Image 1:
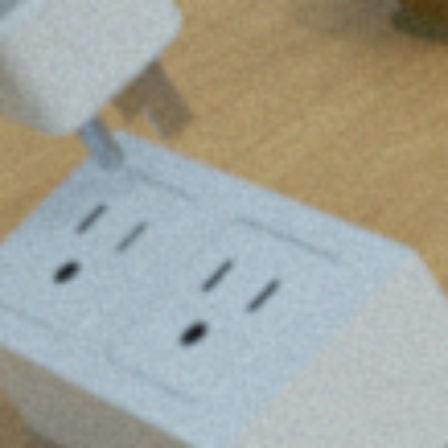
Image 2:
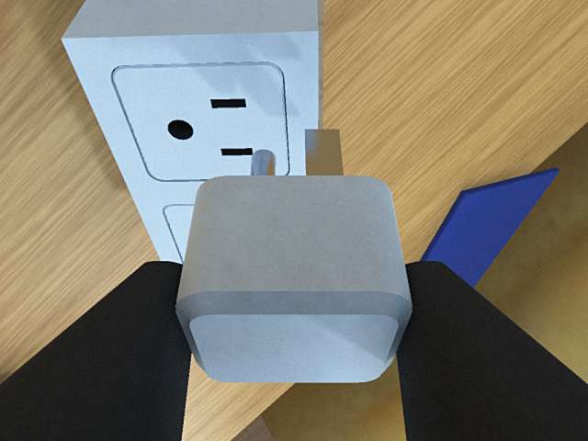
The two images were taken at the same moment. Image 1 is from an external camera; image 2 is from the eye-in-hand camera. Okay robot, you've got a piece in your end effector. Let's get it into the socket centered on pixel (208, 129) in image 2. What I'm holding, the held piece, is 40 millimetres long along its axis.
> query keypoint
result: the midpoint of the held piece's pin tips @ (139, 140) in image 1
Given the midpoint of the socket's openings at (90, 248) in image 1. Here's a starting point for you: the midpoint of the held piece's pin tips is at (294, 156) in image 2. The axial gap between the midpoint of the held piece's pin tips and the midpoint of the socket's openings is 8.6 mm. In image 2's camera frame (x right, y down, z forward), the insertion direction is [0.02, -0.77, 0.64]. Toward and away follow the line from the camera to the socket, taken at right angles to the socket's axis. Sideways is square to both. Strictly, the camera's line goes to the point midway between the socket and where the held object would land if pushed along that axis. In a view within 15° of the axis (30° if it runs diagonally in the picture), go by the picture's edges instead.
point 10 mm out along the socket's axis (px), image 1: (60, 207)
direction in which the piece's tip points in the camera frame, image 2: [0.00, -0.77, 0.64]
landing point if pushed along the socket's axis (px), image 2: (294, 128)
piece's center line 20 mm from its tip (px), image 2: (294, 237)
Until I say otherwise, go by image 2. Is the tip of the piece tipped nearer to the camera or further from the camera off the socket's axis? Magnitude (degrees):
0°
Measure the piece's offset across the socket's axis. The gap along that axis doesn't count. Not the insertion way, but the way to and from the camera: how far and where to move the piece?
3 mm farther from the camera
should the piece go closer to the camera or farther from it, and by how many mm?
farther from the camera, 3 mm
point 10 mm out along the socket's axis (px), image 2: (201, 162)
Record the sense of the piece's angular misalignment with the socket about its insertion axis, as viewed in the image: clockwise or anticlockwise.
clockwise
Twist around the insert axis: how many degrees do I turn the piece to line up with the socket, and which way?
2°, counterclockwise
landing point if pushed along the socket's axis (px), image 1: (164, 176)
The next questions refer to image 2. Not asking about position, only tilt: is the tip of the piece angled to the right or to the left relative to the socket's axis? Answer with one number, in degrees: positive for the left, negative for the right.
1
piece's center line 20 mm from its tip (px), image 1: (80, 54)
